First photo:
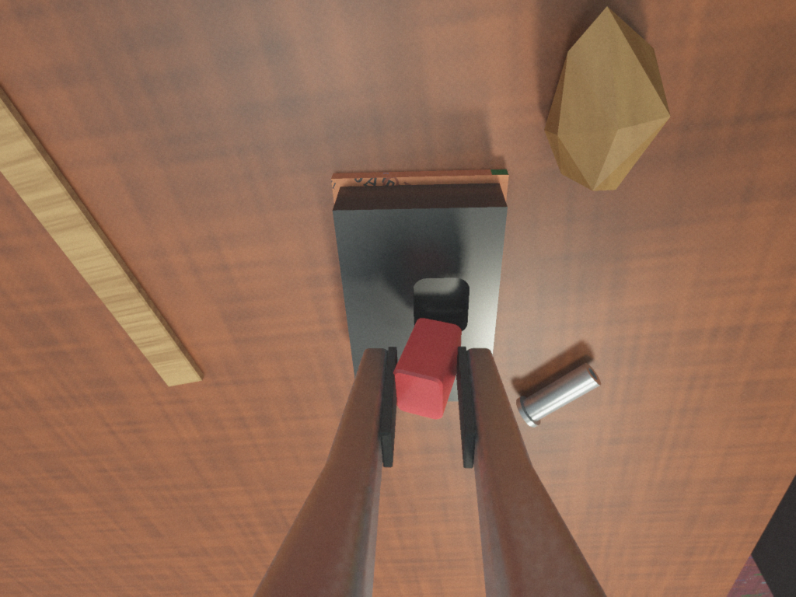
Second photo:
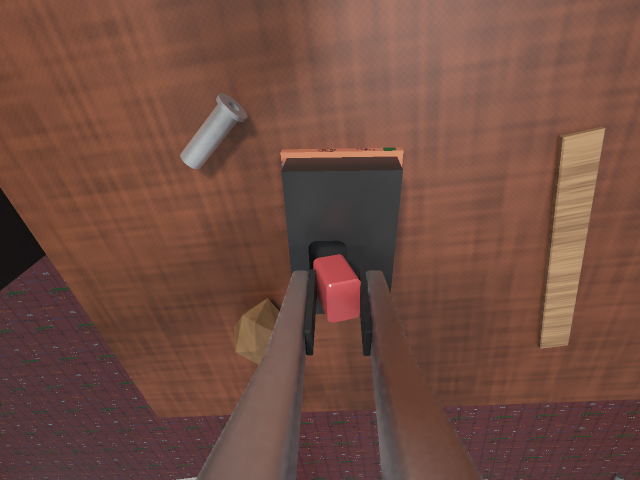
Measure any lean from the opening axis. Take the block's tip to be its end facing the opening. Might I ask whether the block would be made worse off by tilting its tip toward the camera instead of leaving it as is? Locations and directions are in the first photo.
Yes
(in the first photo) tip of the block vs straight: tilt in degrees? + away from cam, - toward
-5°
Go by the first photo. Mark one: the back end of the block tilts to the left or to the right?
left
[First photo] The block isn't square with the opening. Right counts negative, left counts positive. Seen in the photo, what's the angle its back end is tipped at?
18°
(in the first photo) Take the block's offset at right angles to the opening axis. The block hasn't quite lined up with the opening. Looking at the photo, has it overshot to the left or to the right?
It has overshot to the left.
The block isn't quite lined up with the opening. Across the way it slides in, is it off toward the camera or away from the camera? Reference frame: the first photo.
away
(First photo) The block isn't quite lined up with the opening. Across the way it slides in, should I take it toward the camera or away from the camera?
toward
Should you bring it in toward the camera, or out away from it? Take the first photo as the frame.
In toward the camera
